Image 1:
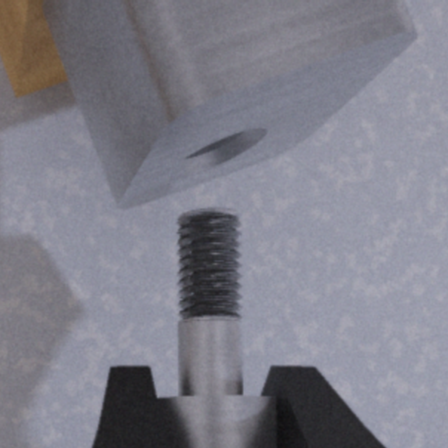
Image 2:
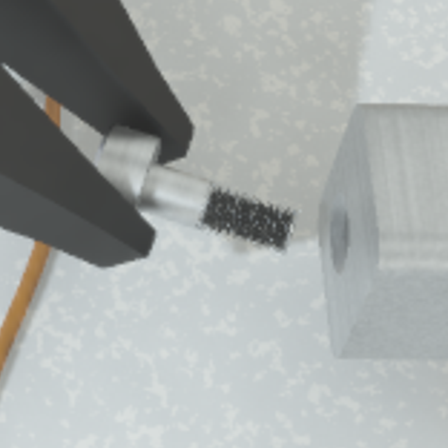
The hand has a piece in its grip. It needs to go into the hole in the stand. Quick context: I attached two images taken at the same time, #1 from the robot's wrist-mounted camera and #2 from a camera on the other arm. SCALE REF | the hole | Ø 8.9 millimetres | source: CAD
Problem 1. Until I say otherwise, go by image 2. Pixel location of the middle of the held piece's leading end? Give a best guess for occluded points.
(292, 233)

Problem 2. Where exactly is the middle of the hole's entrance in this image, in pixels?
(339, 233)

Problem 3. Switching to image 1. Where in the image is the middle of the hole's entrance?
(217, 153)

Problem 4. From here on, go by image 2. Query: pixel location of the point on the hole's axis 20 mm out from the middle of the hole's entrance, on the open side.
(201, 231)

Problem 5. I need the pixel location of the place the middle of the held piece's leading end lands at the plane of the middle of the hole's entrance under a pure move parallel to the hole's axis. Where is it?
(332, 234)

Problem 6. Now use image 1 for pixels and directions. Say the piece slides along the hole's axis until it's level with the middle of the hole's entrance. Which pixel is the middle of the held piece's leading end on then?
(191, 171)

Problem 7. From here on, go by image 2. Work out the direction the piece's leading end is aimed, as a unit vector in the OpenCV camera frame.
[0.93, 0.30, -0.20]

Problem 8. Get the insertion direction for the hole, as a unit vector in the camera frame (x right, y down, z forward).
[1.00, 0.02, 0.00]

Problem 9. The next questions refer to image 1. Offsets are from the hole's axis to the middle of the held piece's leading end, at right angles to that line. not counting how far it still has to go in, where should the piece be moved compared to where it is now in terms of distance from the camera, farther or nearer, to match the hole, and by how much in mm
nearer, 2.9 mm

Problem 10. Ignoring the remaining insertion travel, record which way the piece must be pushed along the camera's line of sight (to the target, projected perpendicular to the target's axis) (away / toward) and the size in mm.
Toward, 2.9 mm

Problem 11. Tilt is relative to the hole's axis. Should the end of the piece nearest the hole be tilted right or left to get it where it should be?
left

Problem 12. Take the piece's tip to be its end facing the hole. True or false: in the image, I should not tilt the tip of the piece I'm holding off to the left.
False

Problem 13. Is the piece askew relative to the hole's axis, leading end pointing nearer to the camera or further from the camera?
Further

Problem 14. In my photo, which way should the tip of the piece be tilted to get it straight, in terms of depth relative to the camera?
Toward the camera

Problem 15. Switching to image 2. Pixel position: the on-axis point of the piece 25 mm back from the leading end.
(131, 181)

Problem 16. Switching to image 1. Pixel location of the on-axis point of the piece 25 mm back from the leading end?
(210, 417)

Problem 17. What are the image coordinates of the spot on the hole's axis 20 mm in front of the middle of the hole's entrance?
(277, 310)

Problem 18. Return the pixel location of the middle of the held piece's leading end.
(208, 216)
